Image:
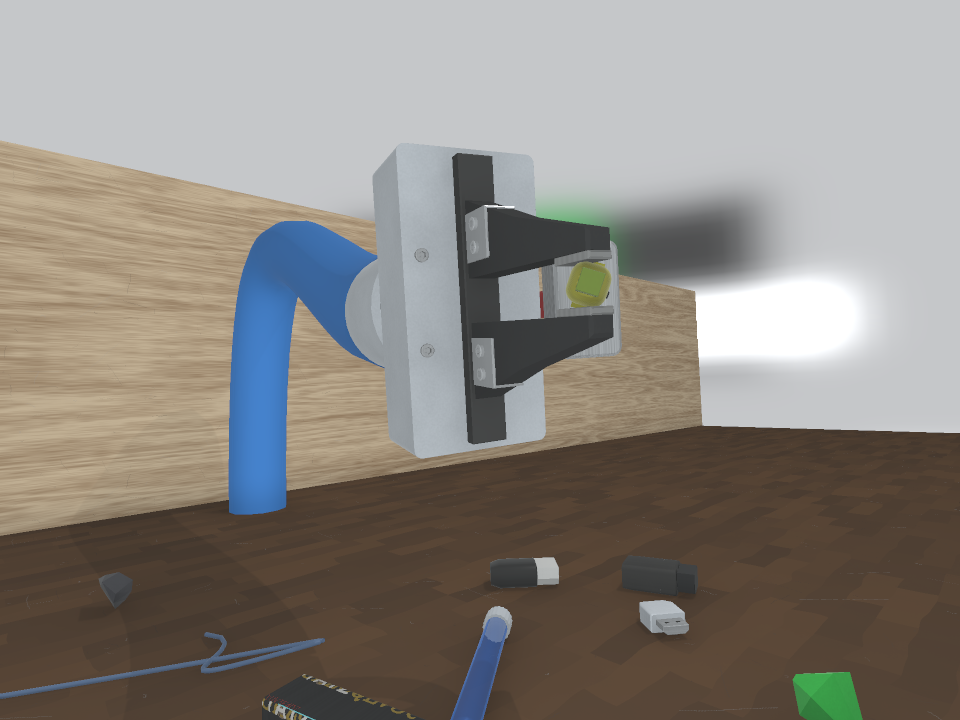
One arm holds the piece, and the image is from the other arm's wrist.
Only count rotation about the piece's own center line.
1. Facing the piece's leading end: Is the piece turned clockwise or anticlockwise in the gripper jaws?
Clockwise
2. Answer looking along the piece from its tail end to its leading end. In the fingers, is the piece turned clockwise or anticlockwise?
Anticlockwise
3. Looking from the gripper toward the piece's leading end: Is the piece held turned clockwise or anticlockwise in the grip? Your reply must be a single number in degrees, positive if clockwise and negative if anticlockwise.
-20.7
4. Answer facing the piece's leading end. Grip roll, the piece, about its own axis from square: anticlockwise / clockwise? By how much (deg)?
20.7° clockwise
